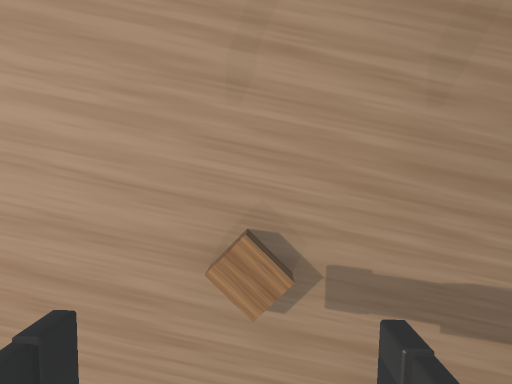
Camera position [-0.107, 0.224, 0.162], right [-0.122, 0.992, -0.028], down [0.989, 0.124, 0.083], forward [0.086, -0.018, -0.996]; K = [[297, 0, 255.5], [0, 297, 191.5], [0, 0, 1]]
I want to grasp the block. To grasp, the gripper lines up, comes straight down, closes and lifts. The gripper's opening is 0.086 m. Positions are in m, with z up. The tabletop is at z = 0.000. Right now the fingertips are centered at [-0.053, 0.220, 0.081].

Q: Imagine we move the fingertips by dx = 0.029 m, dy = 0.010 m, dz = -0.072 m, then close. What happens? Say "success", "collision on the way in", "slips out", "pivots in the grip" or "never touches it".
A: slips out
